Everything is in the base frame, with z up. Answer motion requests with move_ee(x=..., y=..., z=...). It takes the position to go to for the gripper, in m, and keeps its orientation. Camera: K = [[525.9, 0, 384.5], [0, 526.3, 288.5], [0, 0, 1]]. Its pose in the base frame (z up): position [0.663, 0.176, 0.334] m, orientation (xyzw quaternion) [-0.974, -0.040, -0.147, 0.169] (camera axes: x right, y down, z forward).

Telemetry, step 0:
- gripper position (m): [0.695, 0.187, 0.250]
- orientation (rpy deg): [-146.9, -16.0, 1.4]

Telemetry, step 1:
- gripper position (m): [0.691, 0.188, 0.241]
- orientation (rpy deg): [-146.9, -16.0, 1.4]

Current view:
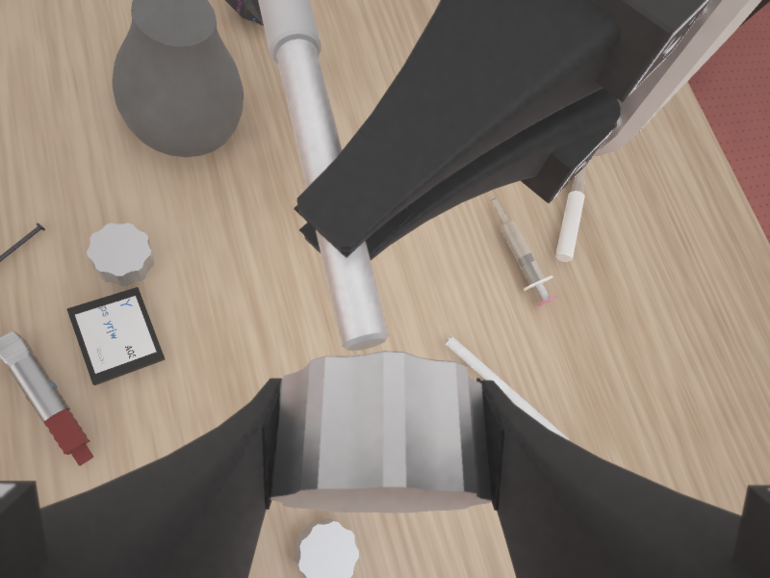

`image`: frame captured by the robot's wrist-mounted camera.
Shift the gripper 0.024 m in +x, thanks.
move_ee(x=0.715, y=0.188, z=0.241)

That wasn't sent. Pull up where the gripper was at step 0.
[0.695, 0.187, 0.250]

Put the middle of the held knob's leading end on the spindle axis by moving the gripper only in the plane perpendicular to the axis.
move_ee(x=0.690, y=0.188, z=0.242)
